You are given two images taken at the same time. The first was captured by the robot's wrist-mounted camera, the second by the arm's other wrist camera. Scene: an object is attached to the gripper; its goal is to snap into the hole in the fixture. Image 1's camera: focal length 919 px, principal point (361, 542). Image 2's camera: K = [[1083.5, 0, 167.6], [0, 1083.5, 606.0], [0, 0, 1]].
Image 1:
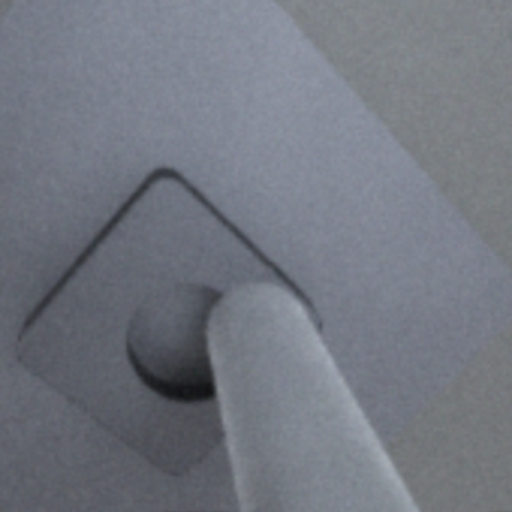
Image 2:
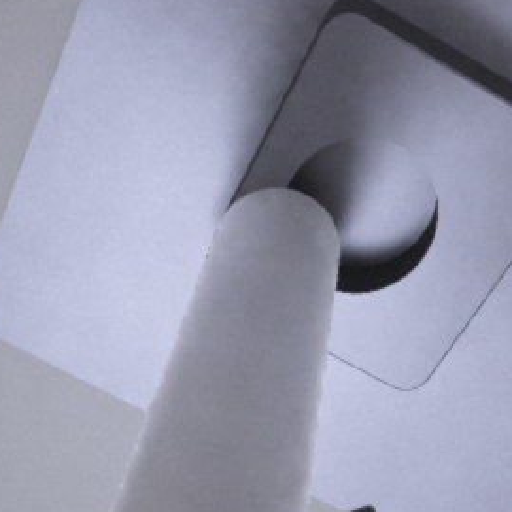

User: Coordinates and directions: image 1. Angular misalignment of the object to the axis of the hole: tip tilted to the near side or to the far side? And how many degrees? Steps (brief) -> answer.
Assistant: Tip at (258, 334)
50 mm back along its center line: (289, 418)
If it were straight, that would be at (289, 418)
The difference has a component of 0.0 px to the near side
At about 5.62 px/mm, that's 0.0 / 5.62 = 0.0 mm
Its tail end leans asin(0.0 / 50) = 0° that way
Answer: 0 deg
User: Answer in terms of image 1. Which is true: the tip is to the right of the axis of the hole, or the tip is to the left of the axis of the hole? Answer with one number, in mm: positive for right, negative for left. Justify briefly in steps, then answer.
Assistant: Tip at (258, 334), hole at (189, 344)
Gap along the axis ≈ 0.1 mm
Pushed straight in, it lands at (258, 334)
Its miss has a component of 69.8 px right
Scale that way ≈ 4.73 px/mm
Offset = 69.8 / 4.73 = 14.8 mm
Answer: +14.8
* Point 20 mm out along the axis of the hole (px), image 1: (193, 374)
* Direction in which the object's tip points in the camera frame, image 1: [-0.20, -0.47, 0.86]
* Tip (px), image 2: (275, 252)
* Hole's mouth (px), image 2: (358, 218)
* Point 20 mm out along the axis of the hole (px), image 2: (353, 264)
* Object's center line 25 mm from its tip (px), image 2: (260, 313)
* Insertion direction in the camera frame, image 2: [0.17, -0.62, 0.76]
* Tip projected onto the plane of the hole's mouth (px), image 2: (276, 252)
